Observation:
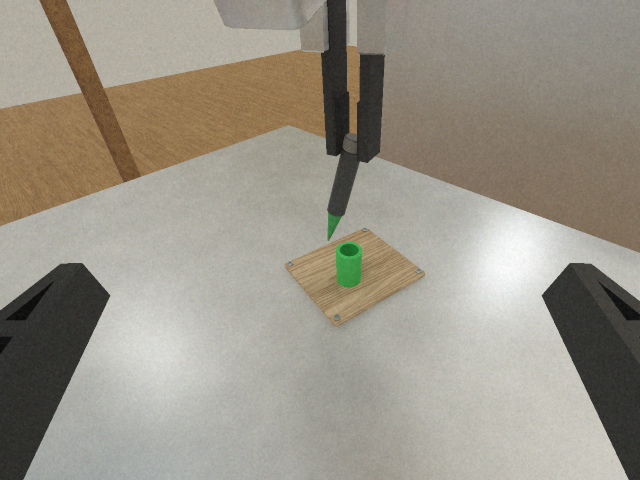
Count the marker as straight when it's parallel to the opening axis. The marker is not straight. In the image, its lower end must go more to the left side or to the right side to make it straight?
right
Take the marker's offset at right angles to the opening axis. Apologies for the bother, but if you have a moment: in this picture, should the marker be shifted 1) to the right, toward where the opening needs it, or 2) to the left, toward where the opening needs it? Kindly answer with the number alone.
1
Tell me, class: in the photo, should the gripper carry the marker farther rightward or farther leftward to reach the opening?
It should carry it farther rightward.
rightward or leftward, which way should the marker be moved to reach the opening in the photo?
rightward
